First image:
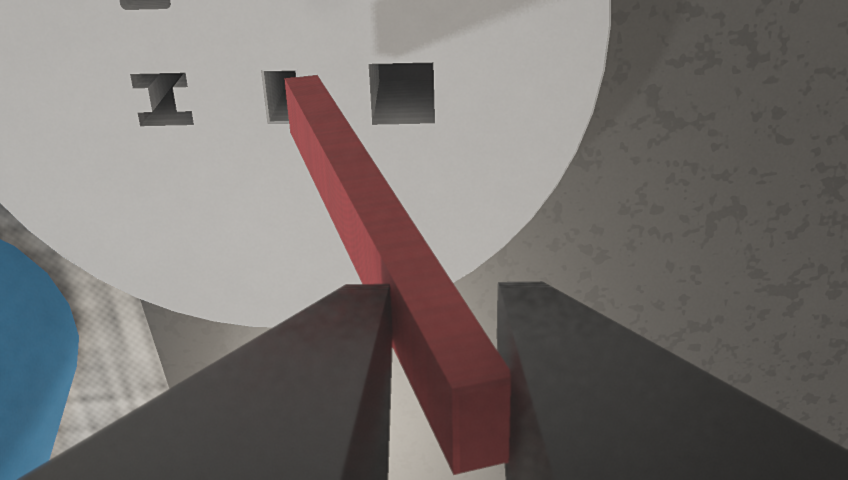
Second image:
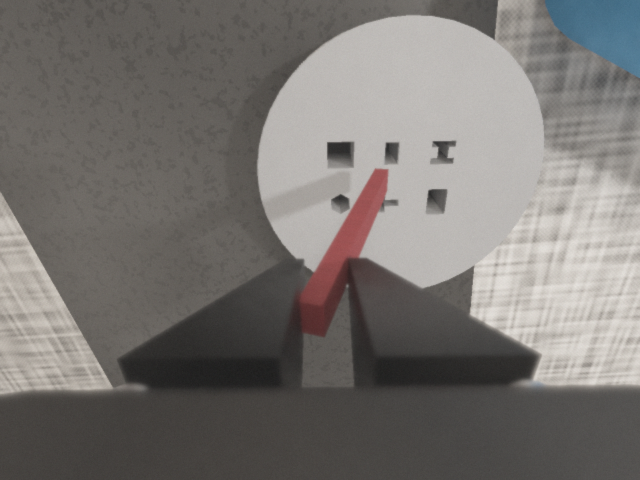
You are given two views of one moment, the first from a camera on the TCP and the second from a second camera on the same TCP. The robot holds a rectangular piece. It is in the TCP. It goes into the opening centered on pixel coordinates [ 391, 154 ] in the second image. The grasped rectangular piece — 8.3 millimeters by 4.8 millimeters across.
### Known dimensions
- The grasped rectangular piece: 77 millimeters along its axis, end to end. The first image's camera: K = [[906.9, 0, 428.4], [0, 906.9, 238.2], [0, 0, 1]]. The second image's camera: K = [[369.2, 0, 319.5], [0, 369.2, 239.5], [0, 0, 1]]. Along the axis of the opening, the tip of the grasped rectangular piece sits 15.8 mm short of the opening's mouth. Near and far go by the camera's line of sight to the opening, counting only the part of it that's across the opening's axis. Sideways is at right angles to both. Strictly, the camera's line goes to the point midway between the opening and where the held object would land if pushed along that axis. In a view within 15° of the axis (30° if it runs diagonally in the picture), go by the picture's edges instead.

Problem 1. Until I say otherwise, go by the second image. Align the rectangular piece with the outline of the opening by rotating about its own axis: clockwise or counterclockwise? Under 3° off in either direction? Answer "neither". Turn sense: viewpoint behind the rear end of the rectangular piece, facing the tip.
neither
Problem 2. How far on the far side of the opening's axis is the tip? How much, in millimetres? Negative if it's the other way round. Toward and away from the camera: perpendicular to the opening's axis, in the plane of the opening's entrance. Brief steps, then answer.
The second image: tip at (381, 179), opening at (391, 154)
The first image: tip at (303, 103), opening at (282, 97)
Let g be the gap along the axis, d the offset away from the second image's camera, and s the offset to the right in the second image
s ≈ -7.4 mm
In the second image it looks 5.7 mm out along the axis: 0.32 g + 0.94 d + 0.07 s = 5.7
In the first image it looks -0.5 mm out along the axis: 0.37 g - 0.52 d + 0.77 s = -0.5
Solving: g = 15.8 mm, d = 1.2 mm
So: 1.2
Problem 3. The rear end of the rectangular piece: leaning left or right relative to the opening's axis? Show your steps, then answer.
Tip at (381, 179)
50 mm back along its center line: (347, 248)
If it were straight, that would be at (410, 250)
The difference has a component of 55.9 px left
At about 4.16 px/mm, that's 55.9 / 4.16 = 13.4 mm
Its rear end leans asin(13.4 / 50) = 16° that way, so its tip points right
So: left
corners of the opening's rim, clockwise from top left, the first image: (263, 71), (295, 71), (300, 121), (269, 122)
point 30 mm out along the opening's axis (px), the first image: (249, 173)
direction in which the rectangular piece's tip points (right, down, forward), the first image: [-0.29, -0.44, 0.85]
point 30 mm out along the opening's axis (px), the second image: (407, 180)
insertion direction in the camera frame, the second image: [0.01, -0.48, 0.88]
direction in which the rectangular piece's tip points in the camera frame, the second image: [0.31, -0.47, 0.83]
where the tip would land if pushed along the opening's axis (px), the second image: (375, 166)
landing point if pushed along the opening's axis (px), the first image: (315, 68)
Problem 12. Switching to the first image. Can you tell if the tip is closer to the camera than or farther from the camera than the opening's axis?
closer
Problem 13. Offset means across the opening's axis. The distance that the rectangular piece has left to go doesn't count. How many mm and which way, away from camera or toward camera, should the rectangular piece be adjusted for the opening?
6.8 mm away from the camera.
